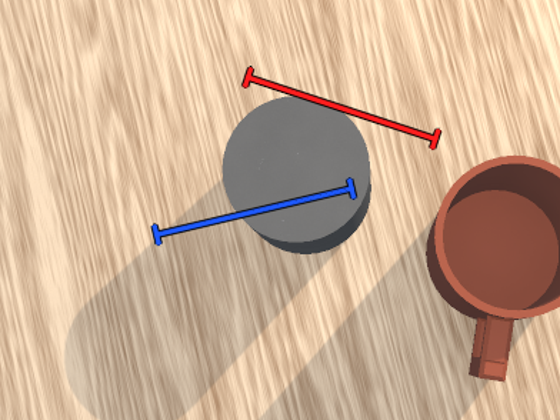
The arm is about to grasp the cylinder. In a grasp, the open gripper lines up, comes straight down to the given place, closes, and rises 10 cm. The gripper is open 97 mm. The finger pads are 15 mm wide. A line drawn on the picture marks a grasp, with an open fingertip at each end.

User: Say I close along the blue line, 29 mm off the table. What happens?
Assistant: A finger hits the cylinder on the way in.
